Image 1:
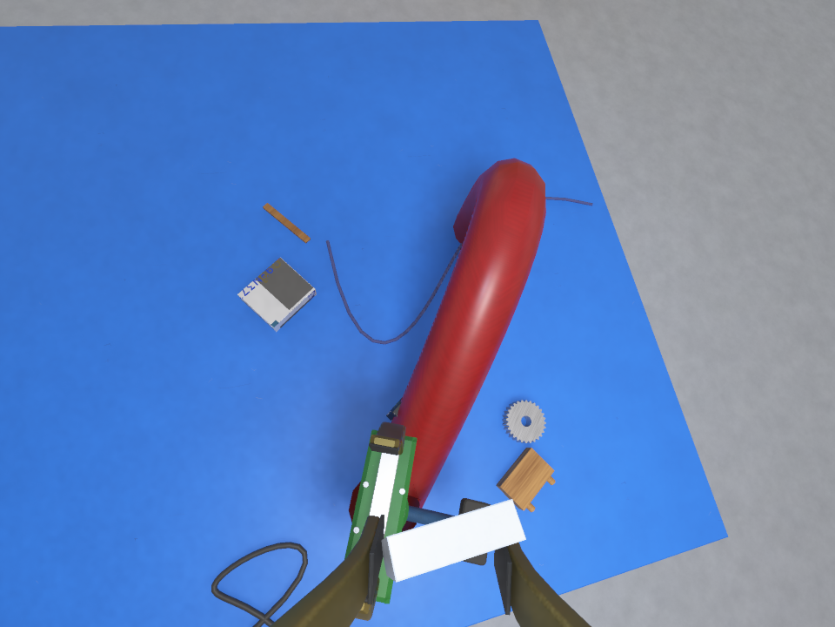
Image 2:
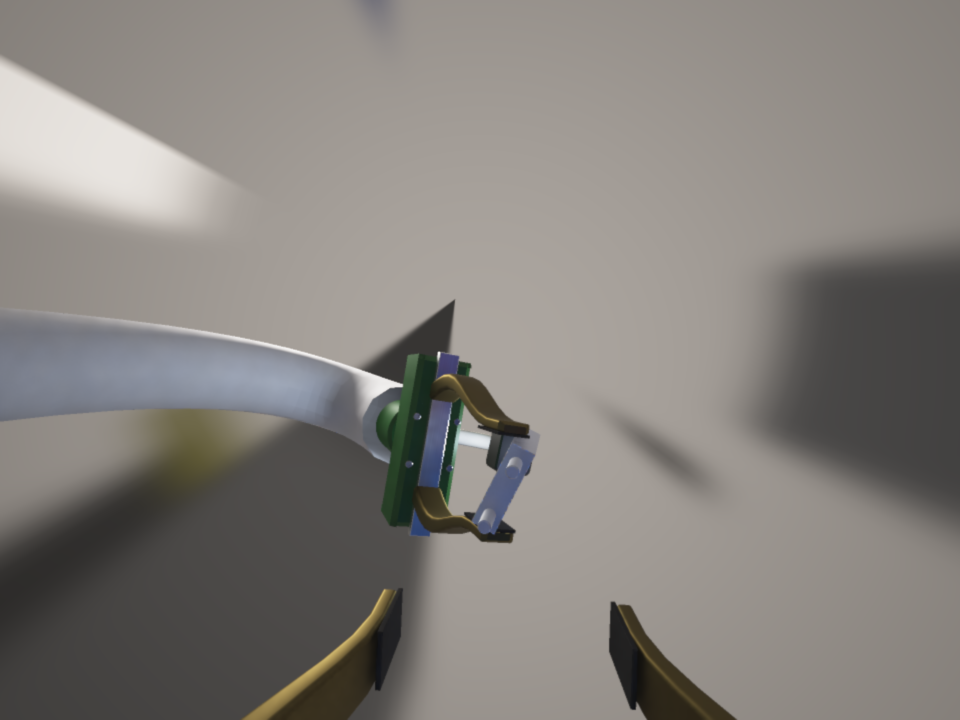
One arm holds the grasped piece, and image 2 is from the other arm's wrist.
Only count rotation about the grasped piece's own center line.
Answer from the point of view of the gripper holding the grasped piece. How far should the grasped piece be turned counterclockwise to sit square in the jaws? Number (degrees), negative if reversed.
-18.6
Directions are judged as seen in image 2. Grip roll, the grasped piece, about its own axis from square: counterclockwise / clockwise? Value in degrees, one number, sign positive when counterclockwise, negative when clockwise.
-18.6
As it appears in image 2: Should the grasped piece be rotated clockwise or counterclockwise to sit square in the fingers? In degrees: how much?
18.6° counterclockwise
